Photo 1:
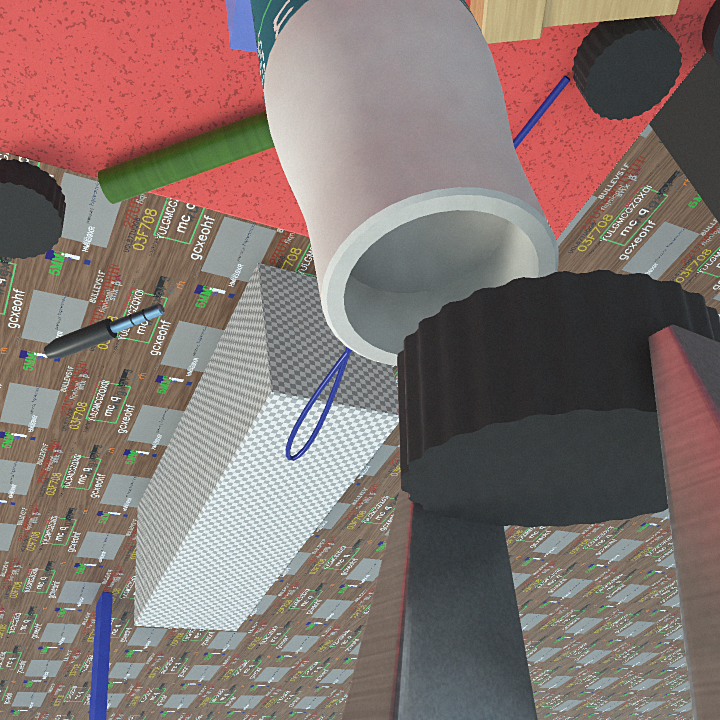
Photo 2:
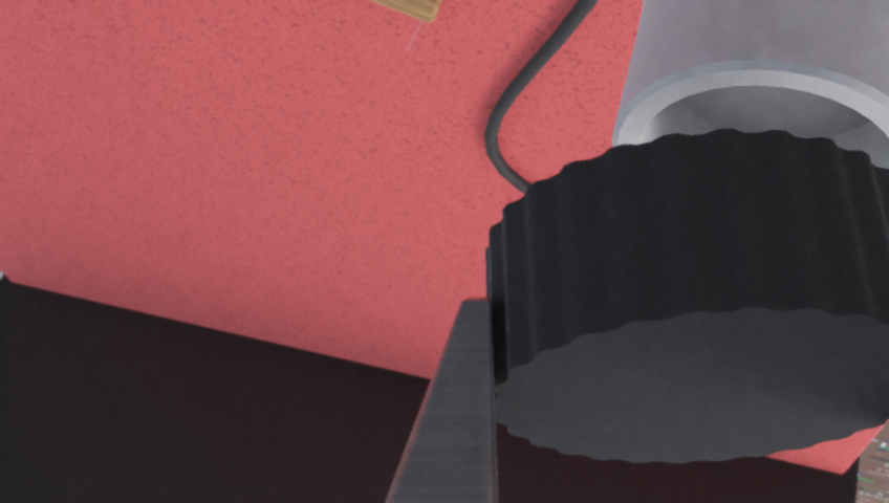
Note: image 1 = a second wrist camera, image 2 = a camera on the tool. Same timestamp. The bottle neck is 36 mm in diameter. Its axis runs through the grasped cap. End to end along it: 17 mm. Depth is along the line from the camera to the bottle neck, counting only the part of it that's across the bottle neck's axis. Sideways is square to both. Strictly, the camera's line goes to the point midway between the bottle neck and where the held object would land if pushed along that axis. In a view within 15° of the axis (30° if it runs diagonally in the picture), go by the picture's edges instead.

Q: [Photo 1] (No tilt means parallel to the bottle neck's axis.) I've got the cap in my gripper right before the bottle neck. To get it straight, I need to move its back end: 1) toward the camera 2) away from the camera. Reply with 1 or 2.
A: 1

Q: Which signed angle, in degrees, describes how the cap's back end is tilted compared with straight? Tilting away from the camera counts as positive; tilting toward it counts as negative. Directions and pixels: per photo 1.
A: +10°

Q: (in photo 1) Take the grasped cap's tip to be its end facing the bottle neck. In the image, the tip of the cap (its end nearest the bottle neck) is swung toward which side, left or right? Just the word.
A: right

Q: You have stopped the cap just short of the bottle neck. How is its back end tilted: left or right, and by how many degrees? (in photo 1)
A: Left, 13°
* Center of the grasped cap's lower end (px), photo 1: [553, 358]
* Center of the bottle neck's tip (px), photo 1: [441, 290]
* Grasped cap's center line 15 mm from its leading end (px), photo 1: [567, 464]
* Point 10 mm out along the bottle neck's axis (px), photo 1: [457, 338]
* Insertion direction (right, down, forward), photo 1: [-0.15, -0.74, 0.65]
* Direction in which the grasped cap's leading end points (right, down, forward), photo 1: [0.00, -0.88, 0.47]
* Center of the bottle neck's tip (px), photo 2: [763, 167]
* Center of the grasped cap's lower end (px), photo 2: [688, 245]
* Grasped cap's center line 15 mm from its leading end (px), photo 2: [706, 381]
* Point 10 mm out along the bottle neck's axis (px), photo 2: [752, 239]
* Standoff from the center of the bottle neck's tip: 18 mm
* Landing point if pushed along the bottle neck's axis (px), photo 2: [714, 110]
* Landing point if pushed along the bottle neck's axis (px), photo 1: [516, 270]
